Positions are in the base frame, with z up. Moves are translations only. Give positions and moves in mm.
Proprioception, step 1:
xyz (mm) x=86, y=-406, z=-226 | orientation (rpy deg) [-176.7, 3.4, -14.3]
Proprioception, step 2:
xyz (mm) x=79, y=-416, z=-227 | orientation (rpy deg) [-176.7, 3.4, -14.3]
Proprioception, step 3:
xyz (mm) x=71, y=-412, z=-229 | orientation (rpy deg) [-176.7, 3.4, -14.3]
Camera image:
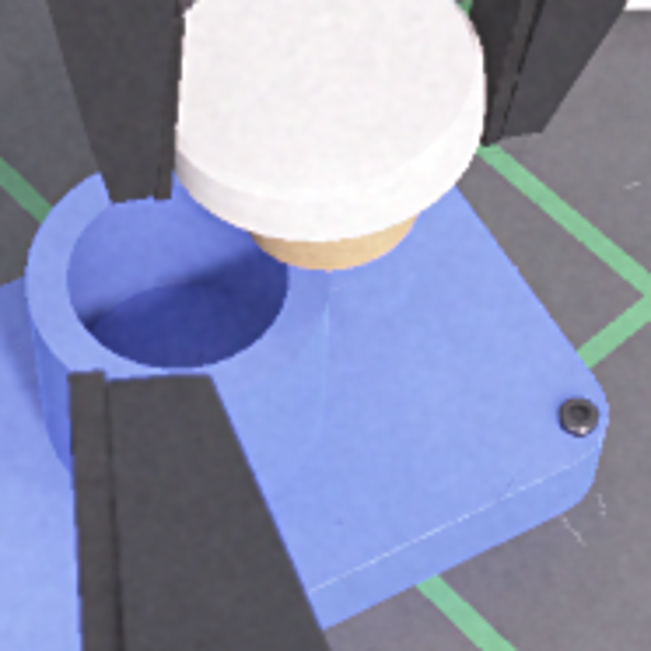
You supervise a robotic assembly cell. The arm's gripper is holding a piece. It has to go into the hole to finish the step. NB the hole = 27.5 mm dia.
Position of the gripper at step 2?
x=79, y=-416, z=-227
